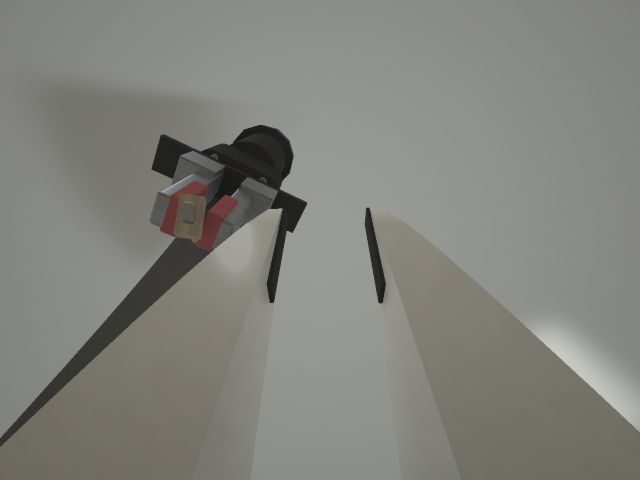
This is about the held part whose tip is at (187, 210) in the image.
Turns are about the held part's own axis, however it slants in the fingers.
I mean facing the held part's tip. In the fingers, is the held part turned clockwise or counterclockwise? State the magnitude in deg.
18 deg counterclockwise
